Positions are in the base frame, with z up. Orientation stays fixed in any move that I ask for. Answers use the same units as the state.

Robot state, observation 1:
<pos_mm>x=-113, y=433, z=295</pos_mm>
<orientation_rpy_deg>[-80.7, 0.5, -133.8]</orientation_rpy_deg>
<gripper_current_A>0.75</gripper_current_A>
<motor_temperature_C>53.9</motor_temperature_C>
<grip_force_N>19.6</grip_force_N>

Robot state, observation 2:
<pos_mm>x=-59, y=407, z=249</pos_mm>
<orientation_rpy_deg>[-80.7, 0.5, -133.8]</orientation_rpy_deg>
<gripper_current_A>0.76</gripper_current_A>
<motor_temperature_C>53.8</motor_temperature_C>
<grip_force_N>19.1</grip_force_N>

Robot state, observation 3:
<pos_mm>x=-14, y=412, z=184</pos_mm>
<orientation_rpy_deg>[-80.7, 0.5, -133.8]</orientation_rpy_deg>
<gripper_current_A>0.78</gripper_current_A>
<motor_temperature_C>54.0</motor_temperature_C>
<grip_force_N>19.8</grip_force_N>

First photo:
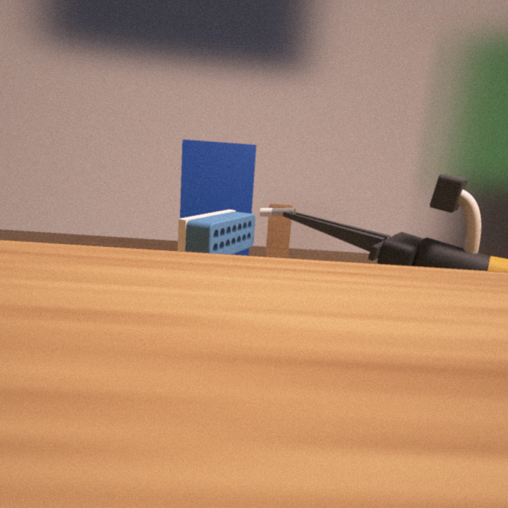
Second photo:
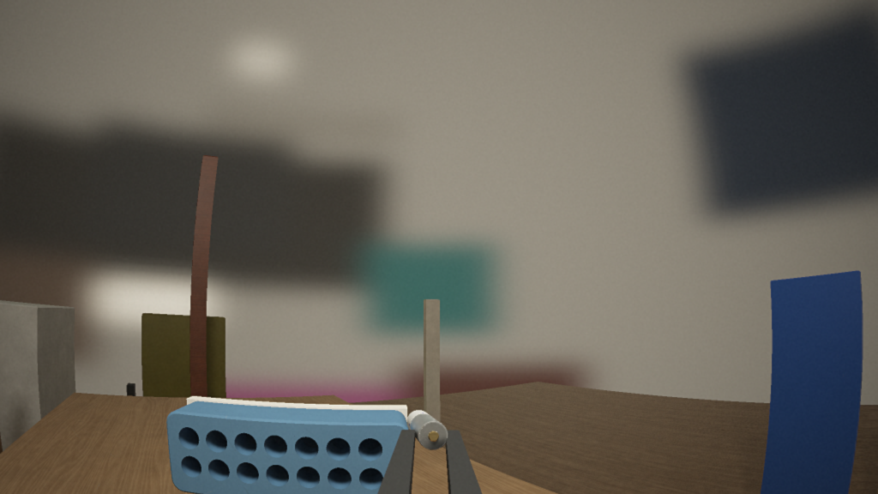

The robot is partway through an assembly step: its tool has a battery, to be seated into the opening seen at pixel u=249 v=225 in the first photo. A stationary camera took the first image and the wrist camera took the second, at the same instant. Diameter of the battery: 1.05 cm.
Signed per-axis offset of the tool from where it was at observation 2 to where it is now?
x=45, y=5, z=-65
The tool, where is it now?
x=-14, y=412, z=184
